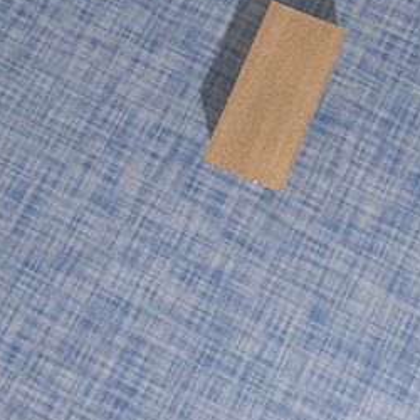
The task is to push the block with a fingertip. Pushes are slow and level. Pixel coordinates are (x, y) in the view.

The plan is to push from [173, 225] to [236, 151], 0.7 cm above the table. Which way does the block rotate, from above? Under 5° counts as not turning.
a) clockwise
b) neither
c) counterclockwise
b
